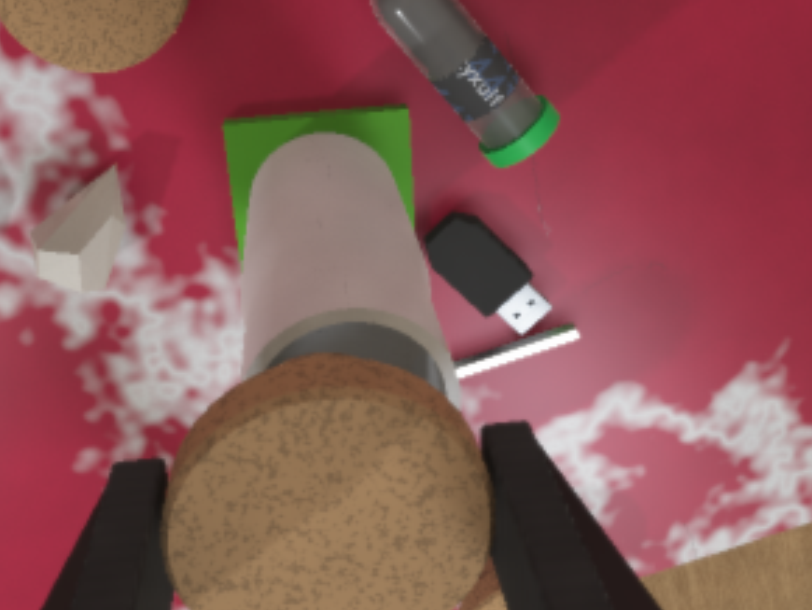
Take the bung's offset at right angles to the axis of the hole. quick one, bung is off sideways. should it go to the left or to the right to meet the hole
to the right
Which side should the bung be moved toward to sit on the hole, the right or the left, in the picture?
right
